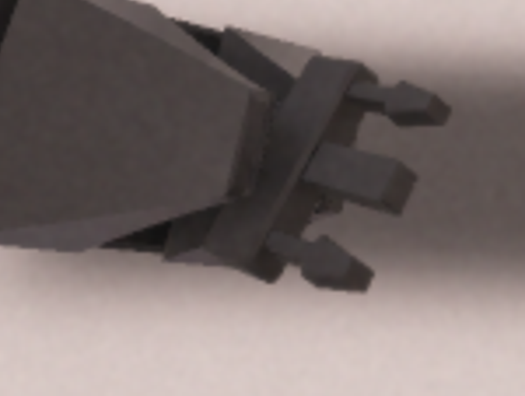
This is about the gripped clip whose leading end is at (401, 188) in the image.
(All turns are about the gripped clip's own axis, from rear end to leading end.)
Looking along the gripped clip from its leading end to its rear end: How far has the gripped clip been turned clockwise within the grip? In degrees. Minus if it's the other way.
+20
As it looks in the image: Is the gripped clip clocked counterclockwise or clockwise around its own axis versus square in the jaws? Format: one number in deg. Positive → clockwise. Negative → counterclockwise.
+20
